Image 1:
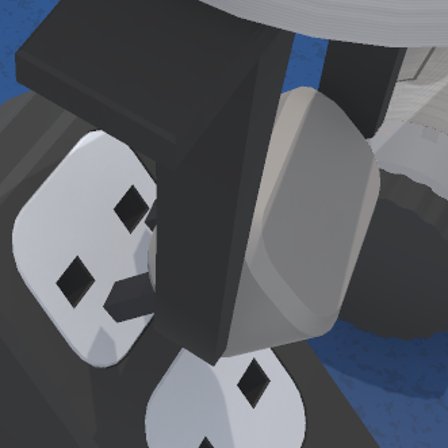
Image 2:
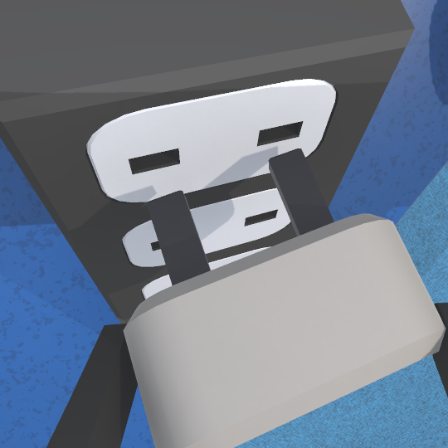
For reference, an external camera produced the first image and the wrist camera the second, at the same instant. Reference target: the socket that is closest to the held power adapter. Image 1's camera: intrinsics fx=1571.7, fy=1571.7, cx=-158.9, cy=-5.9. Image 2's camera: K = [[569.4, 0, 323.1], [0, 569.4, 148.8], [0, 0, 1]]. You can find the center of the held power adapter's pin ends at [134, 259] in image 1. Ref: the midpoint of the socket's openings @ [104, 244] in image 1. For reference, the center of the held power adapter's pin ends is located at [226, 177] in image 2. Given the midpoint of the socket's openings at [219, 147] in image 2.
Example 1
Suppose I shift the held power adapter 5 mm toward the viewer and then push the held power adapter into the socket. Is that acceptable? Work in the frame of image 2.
Not yet. Swing the held power adapter's rear end 4 deg to the left, pivoting on its leading end. Roll it 7 deg clockwise, as seen from its rear end. Then make that move, and slide it straight in.
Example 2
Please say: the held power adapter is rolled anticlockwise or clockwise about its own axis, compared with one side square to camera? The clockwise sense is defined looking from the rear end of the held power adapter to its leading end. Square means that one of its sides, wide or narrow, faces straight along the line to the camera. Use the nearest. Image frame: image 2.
Clockwise
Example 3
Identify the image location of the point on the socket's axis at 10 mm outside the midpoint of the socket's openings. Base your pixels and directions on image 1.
[144, 233]
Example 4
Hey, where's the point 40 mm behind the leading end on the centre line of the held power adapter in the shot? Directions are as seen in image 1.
[319, 203]
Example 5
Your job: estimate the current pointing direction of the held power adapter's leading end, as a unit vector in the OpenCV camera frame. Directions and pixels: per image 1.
[-0.62, 0.35, 0.71]
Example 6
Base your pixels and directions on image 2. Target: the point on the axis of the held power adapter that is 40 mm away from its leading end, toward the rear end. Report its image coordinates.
[313, 403]
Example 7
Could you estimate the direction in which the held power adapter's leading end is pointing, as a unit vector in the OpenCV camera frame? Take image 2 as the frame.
[-0.39, -0.84, 0.38]
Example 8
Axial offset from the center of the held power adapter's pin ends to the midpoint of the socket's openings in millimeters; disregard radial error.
4 mm
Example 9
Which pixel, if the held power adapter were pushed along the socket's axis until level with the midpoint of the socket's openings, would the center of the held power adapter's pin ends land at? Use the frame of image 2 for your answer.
[220, 159]
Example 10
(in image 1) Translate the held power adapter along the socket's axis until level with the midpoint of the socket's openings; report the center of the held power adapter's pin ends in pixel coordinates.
[119, 263]
